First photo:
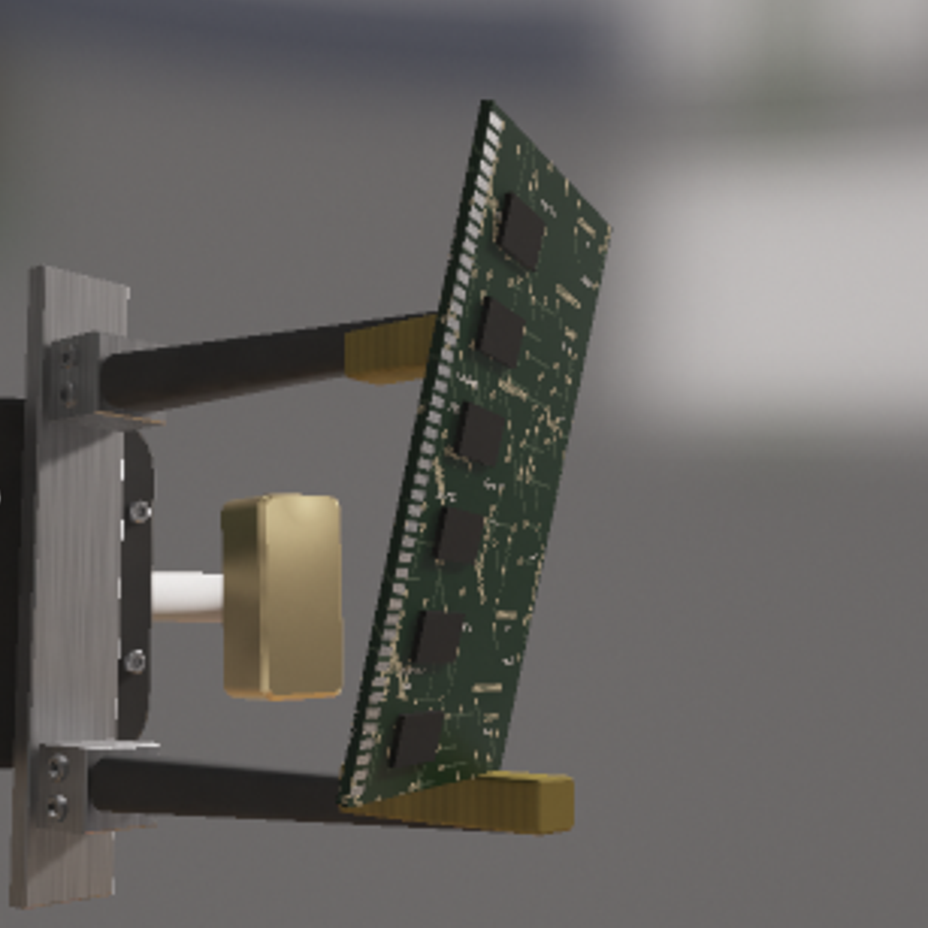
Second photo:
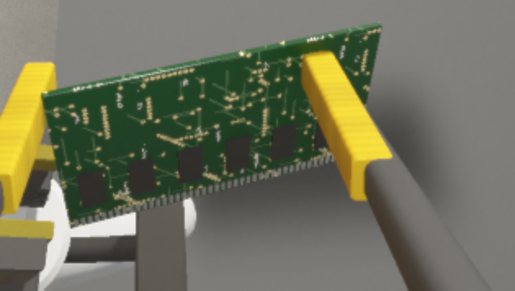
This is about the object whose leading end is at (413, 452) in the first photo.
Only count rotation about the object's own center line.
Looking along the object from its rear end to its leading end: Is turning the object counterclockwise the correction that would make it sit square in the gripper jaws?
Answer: no
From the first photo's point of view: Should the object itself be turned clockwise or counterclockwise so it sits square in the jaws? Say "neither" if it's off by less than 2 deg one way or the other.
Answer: counterclockwise
